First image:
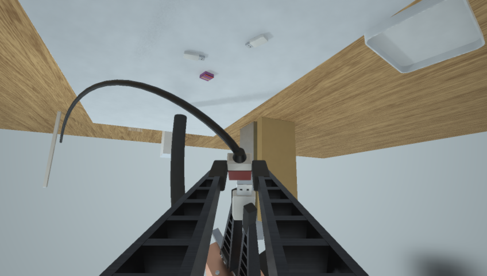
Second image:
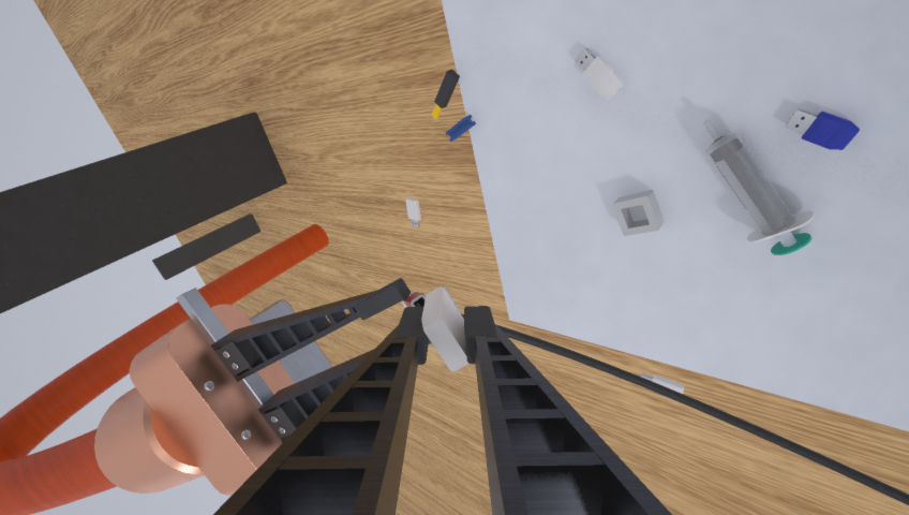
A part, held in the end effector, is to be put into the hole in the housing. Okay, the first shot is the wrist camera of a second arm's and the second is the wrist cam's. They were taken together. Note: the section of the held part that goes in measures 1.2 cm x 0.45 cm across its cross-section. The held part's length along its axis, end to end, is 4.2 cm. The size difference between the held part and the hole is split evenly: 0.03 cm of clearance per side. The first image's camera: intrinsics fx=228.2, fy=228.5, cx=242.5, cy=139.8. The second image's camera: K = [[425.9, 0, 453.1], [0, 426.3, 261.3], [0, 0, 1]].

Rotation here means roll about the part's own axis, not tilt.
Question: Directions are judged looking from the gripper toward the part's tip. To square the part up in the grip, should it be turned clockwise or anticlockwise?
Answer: clockwise
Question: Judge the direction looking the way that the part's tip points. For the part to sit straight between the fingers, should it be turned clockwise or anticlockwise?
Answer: clockwise
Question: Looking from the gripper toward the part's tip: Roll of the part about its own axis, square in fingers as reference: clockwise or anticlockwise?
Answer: anticlockwise
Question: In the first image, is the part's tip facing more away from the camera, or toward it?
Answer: toward
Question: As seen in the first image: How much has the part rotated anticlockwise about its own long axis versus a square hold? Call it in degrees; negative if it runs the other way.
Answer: -30.9
